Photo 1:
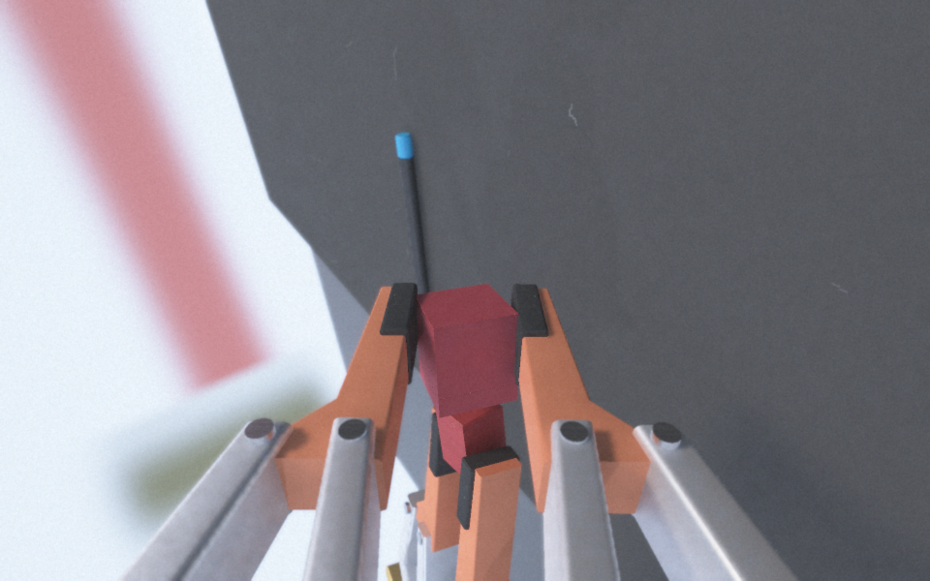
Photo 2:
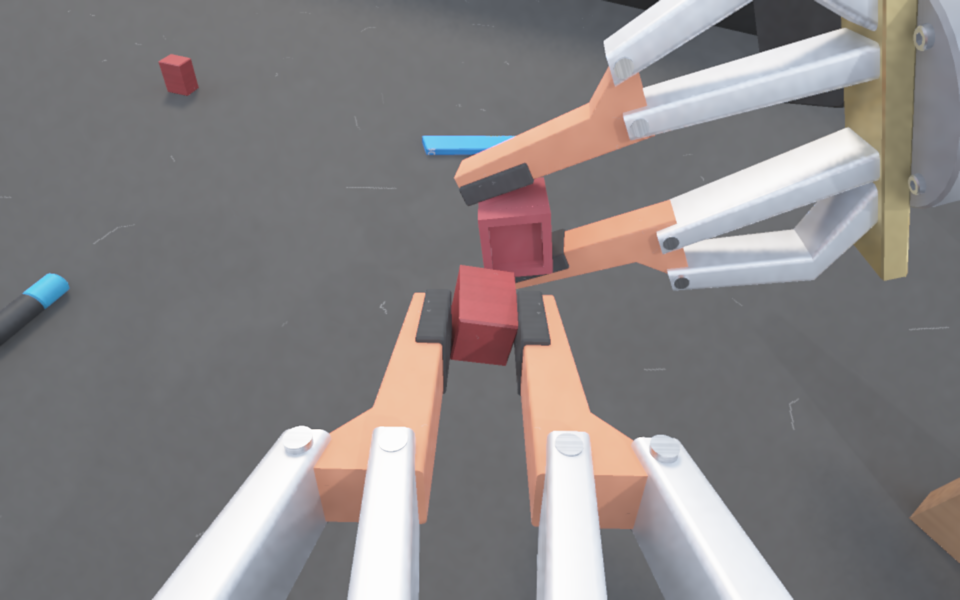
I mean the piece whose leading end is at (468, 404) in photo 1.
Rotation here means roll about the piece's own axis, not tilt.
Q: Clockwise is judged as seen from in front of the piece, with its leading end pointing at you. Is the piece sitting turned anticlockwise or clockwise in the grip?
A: Anticlockwise
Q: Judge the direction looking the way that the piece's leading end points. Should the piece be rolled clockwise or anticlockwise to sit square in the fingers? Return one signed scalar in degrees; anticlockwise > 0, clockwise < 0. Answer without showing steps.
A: 10.5
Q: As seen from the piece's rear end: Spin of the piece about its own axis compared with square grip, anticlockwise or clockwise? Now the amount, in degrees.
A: 10.5° clockwise
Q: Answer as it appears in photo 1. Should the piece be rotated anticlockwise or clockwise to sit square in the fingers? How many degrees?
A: 10.5° clockwise
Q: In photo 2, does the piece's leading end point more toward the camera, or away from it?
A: Away
